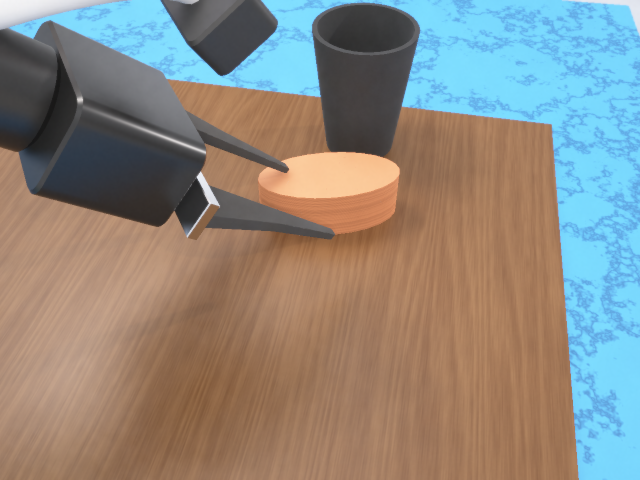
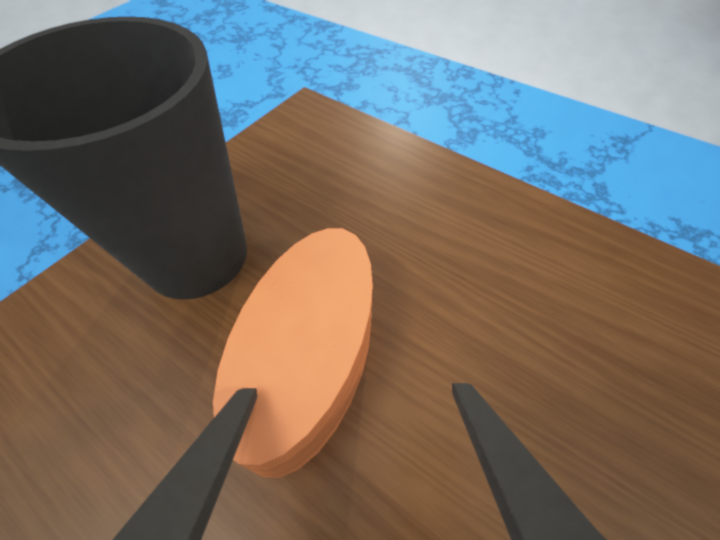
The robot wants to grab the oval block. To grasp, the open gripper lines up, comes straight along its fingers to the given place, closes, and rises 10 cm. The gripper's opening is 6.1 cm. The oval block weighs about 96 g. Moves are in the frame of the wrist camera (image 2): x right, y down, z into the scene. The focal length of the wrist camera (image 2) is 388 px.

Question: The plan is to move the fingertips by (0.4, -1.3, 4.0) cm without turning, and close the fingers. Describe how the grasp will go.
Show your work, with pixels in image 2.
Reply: Open fingertips: (293, 330) and (439, 327)
Their height above the table: 0.9 cm
Way in: a finger hits the oval block at (262, 386).
Answer: A finger hits the oval block on the way in.
